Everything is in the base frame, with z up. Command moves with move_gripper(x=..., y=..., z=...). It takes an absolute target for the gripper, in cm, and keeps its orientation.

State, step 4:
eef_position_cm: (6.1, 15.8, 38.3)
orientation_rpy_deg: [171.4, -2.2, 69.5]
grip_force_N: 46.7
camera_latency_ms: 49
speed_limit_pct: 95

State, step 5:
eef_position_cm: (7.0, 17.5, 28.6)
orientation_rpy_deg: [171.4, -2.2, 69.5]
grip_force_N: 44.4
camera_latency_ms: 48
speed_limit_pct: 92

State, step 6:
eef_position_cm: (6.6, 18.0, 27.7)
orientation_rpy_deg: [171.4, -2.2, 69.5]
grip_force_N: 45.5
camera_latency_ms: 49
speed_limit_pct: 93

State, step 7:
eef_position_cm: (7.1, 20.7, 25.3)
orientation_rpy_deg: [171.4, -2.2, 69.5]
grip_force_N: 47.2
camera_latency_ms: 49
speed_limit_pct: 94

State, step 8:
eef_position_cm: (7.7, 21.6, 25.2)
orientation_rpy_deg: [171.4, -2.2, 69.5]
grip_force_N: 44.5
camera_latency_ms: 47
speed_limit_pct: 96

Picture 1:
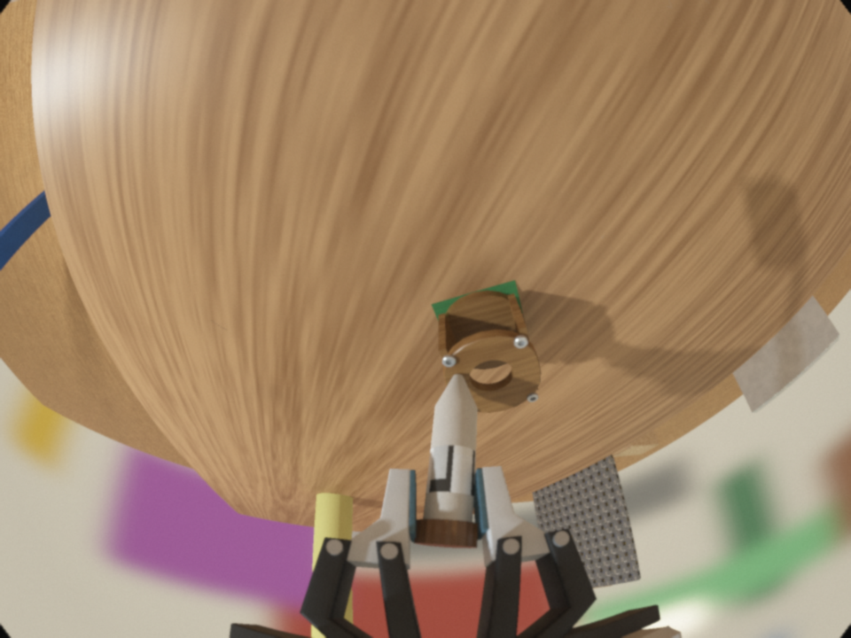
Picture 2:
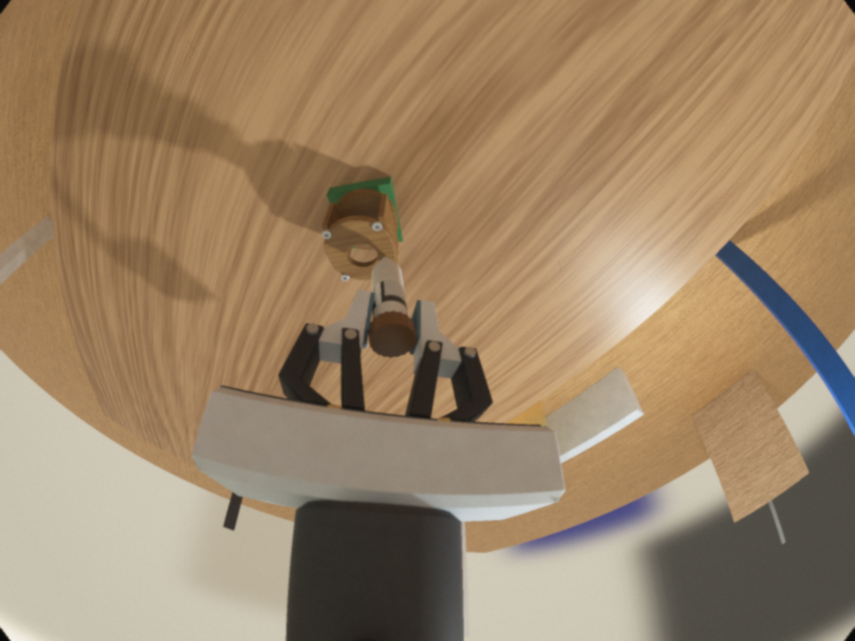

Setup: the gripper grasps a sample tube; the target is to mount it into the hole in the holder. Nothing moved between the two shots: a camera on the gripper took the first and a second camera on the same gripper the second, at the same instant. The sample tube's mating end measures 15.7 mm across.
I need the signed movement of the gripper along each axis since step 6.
(1.1, 3.6, -2.5)
